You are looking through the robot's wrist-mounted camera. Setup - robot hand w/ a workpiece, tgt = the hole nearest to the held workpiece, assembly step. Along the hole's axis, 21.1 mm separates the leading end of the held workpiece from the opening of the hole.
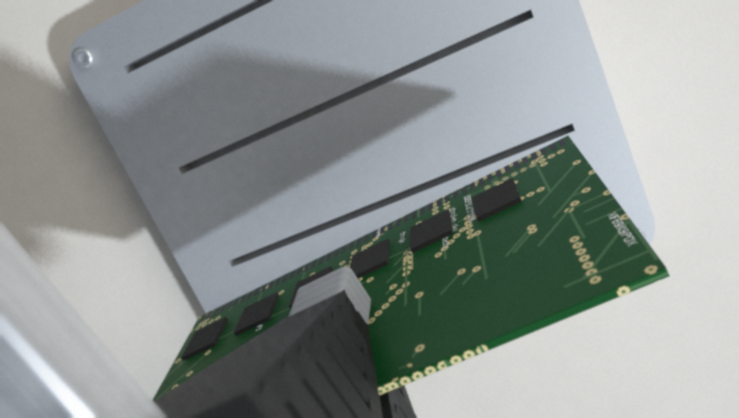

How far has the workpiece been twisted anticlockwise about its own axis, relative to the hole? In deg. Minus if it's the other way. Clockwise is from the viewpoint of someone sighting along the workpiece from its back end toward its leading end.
5

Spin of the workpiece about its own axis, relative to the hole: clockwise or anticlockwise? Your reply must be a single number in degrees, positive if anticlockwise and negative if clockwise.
5

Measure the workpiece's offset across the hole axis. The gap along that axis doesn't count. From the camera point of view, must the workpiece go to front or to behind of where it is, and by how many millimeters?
To front, 3 mm

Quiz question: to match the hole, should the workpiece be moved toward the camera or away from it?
Toward it

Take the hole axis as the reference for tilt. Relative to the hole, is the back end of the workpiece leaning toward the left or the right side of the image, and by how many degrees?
Toward the right side, 4 degrees

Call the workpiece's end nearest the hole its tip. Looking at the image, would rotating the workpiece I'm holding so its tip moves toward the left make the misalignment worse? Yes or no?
Yes

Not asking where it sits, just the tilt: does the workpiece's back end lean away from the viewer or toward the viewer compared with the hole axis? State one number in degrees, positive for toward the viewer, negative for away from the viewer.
-6

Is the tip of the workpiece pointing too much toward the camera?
Yes

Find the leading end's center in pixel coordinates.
x=368, y=236

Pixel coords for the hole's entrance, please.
x=390, y=200

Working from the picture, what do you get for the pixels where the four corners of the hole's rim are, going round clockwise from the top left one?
x=235, y=258, x=563, y=126, x=566, y=134, x=238, y=264

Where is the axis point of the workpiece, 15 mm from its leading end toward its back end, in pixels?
x=363, y=269

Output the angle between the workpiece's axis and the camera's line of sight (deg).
27°

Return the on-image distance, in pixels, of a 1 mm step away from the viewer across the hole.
3.7

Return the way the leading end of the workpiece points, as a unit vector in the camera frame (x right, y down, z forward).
[0.07, -0.41, 0.91]

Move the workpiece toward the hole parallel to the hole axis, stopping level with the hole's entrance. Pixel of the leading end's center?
x=378, y=208
